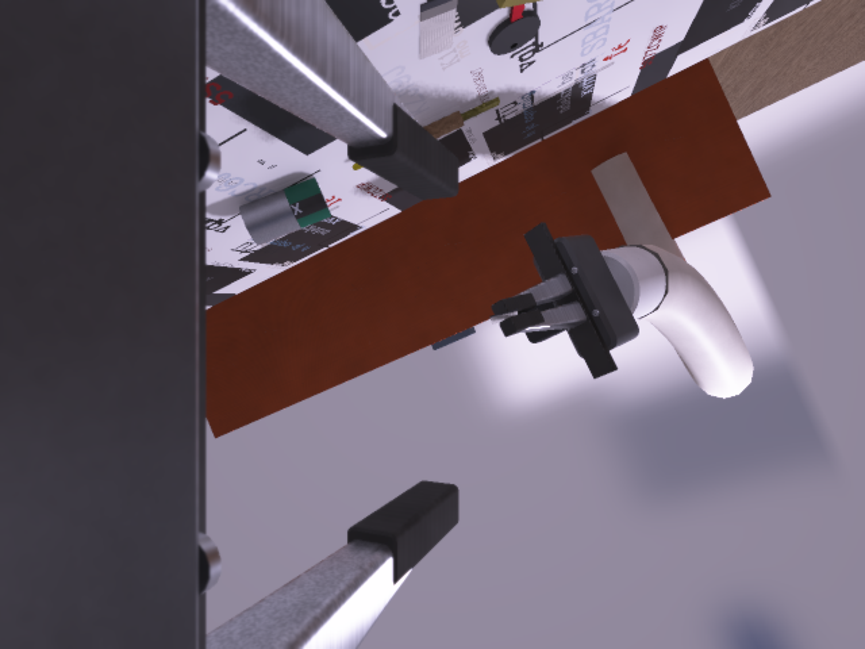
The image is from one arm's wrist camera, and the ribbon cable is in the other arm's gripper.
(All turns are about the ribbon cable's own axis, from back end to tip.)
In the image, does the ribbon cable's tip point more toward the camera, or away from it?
Toward

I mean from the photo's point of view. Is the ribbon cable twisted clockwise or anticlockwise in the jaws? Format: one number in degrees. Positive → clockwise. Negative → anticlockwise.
+10
